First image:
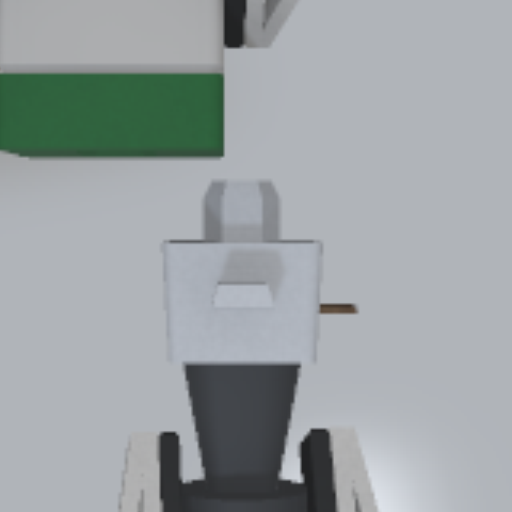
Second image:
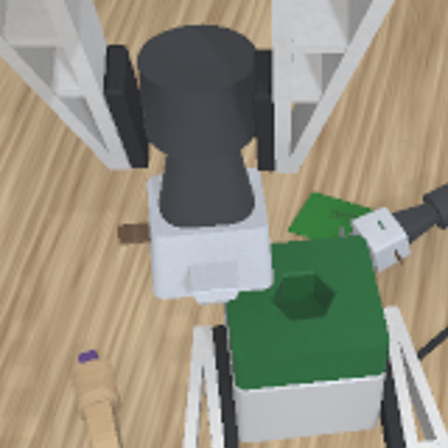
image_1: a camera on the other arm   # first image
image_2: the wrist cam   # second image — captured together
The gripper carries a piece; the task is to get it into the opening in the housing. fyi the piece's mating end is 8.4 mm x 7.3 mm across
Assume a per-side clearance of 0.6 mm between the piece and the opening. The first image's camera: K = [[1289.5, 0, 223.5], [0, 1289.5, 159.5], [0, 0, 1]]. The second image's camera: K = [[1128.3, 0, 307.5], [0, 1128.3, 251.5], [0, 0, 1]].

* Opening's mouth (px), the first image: (117, 153)
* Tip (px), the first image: (241, 181)
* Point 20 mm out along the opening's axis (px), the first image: (116, 337)
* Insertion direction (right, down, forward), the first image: [0.00, -1.00, 0.04]
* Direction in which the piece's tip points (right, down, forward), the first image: [0.00, -1.00, 0.04]
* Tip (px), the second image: (212, 288)
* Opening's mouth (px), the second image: (303, 295)
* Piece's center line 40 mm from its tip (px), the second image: (199, 85)
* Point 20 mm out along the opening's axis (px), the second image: (306, 206)
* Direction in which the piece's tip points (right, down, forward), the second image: [-0.03, 0.64, 0.77]
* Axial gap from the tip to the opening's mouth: 3 mm
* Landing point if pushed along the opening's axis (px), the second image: (213, 301)
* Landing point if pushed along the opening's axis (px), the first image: (241, 153)
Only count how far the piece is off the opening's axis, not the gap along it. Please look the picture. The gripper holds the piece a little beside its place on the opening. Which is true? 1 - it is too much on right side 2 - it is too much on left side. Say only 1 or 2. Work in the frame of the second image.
2
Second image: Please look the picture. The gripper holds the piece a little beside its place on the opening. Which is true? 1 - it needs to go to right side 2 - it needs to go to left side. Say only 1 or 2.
1
